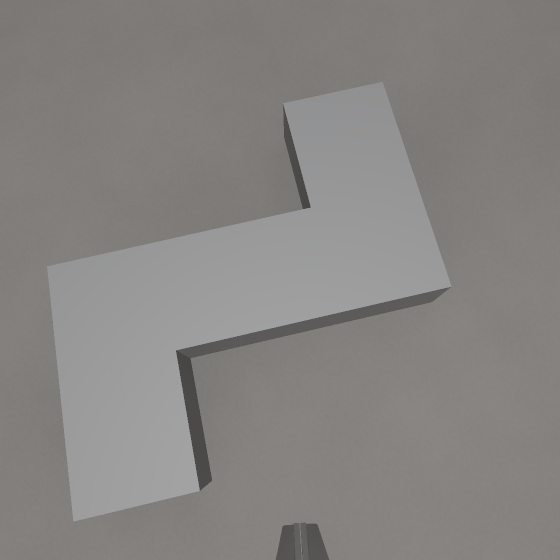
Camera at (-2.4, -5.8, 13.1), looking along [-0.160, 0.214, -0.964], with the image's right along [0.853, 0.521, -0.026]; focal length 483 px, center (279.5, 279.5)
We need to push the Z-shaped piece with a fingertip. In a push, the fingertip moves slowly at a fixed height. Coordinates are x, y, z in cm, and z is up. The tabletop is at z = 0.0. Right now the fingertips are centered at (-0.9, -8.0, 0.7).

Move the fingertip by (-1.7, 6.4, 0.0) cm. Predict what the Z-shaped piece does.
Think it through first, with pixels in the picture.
The push goes from (300, 533) to (369, 268).
In the picture, it goes mostly up.
The center of mass is at (248, 285).
The push's line passes right of the center of mass.
Pushing up, right of the center of mass, turns it counterclockwise.
Answer: It slides, and turns counterclockwise by about 15° (seen from above).

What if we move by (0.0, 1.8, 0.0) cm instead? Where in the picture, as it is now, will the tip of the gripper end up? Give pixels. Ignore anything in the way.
(338, 462)
